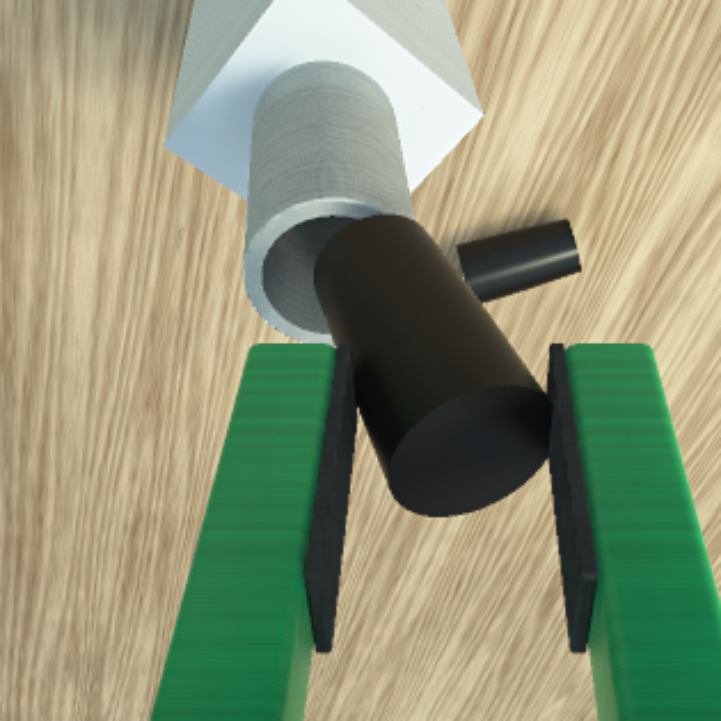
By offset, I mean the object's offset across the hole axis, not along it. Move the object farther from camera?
Yes
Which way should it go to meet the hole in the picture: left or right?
Left
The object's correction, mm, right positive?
-6.8 mm
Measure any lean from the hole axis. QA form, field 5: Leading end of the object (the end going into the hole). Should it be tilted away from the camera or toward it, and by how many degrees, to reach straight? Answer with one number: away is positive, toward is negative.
3°
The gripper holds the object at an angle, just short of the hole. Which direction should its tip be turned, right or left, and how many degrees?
Right, 14 degrees
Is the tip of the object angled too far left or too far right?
Too far left
